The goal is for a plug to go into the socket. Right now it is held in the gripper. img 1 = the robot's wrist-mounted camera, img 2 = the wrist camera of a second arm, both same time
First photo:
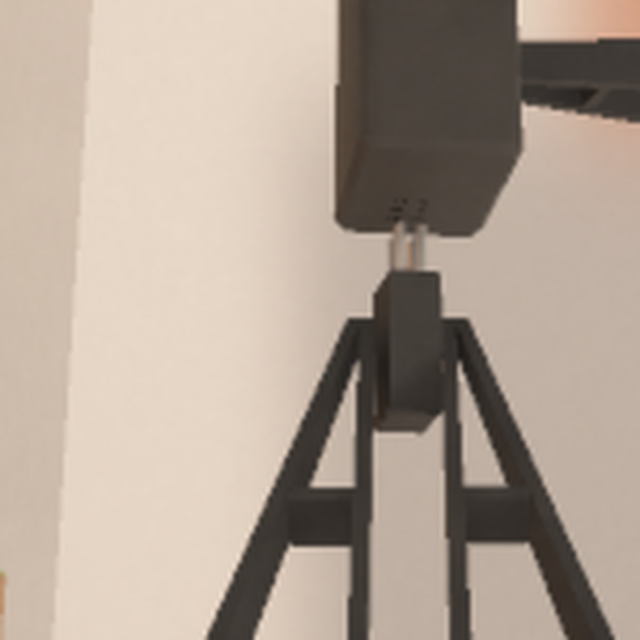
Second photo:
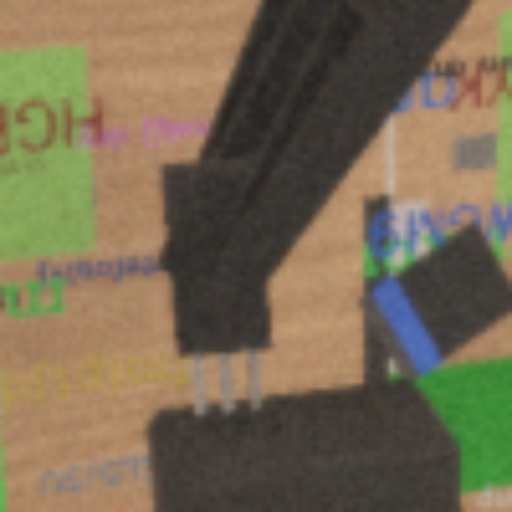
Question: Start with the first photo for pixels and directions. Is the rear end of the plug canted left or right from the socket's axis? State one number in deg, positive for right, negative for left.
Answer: 0

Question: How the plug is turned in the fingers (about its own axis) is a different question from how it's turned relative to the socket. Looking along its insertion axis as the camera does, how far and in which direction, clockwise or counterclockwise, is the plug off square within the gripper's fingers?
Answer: It's 14° clockwise off square in the fingers.

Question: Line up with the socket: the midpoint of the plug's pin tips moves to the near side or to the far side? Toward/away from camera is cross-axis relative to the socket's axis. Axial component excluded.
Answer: near side
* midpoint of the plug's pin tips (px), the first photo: (406, 233)
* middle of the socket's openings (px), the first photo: (408, 210)
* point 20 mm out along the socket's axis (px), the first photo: (409, 376)
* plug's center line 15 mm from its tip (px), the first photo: (407, 356)
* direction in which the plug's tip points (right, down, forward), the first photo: [-0.01, -0.88, 0.47]
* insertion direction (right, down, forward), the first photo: [-0.01, -0.88, 0.47]
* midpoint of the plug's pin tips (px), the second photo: (228, 405)
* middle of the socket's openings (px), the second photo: (243, 426)
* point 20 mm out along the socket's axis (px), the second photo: (227, 219)
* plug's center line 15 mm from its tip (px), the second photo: (215, 249)
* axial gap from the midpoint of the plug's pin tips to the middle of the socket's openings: 2 mm
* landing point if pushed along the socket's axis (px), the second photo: (230, 428)
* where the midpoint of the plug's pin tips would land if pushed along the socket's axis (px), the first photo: (406, 214)

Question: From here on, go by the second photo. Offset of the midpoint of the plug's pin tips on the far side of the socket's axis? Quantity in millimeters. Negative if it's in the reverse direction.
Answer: 0

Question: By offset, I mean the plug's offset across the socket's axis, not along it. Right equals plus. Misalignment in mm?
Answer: -1 mm

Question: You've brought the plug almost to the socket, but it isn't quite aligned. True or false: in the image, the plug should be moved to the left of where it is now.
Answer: False
